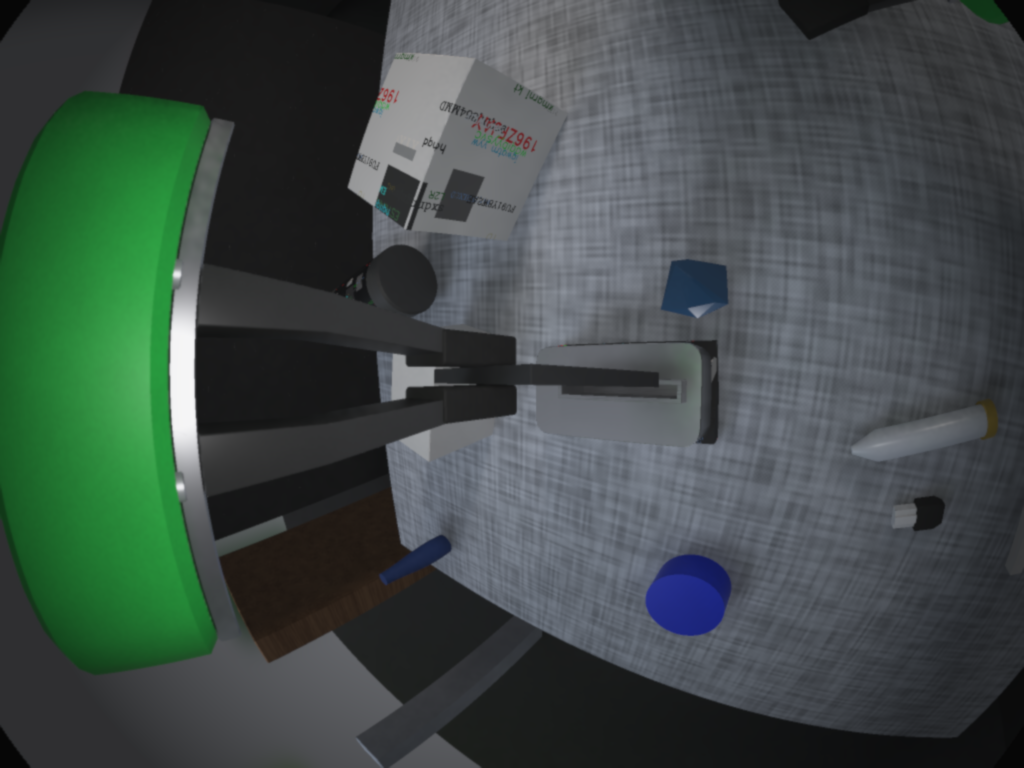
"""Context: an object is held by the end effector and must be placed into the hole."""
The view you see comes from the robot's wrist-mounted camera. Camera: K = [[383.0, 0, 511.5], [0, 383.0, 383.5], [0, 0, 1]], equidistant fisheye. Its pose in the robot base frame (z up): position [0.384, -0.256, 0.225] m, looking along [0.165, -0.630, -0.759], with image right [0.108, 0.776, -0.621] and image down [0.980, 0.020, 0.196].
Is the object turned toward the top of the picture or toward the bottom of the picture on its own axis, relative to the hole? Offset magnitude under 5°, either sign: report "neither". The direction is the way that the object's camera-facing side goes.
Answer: neither
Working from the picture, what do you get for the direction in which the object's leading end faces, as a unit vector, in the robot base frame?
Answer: [0.20, 0.26, -0.95]
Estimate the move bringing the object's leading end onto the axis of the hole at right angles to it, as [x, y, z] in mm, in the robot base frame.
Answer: [5.4, -1.6, 1.0]
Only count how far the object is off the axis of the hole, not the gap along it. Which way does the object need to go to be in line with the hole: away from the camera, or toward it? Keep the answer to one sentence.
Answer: It needs to go away from the camera.
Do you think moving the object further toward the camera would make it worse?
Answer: Yes
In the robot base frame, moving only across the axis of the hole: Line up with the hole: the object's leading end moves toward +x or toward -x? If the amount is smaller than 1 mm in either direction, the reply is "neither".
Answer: +x
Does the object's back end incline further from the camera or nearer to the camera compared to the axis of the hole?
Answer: Further
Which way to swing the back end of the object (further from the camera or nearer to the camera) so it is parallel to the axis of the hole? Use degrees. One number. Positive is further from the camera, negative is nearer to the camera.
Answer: -15
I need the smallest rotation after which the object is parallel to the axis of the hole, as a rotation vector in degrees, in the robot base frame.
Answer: [-15, 2, -3]
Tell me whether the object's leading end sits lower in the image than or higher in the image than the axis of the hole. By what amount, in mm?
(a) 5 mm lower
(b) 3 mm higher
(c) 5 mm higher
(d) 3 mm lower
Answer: c
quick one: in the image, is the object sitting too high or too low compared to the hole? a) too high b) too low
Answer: a
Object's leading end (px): (599, 379)
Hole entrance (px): (615, 390)
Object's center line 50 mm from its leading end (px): (509, 376)
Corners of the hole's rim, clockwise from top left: (561, 382), (677, 384), (677, 399), (561, 394)
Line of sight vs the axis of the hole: 24°
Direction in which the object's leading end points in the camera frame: [0.81, 0.02, 0.59]
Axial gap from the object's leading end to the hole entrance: 22 mm
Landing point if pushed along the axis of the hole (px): (618, 379)
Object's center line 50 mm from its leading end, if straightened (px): (535, 381)
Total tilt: 15°
